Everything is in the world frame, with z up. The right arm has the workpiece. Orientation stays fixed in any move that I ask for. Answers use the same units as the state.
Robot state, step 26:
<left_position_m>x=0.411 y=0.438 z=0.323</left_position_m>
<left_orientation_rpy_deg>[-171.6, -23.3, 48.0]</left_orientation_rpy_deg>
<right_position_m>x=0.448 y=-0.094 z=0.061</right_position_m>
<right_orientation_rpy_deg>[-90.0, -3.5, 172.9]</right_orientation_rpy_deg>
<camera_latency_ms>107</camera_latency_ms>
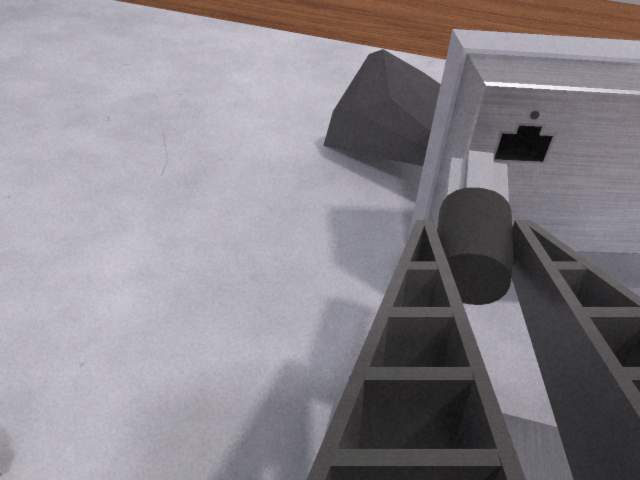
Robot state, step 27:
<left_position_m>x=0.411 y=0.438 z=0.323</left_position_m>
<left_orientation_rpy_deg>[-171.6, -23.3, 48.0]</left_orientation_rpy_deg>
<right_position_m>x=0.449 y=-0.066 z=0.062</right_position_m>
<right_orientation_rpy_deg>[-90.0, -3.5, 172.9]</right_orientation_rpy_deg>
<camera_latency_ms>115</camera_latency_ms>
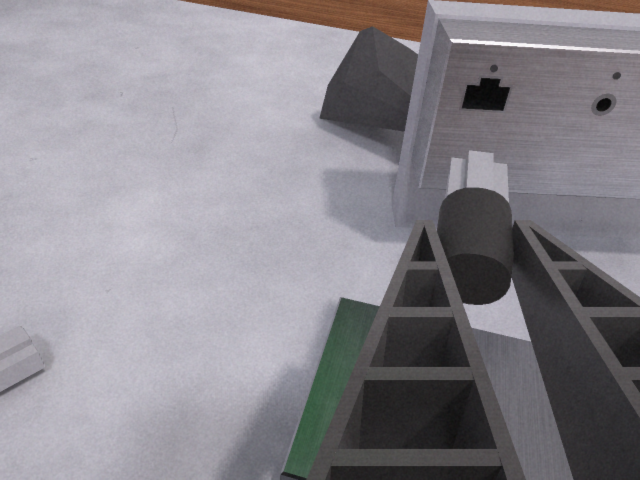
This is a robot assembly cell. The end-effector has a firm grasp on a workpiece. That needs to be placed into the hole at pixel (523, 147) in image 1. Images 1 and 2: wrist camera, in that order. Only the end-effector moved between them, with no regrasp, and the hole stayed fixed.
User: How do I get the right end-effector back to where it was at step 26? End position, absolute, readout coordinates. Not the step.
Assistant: x=0.448 y=-0.094 z=0.061
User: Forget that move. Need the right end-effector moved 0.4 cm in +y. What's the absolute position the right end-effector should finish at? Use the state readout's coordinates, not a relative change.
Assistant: x=0.449 y=-0.062 z=0.062
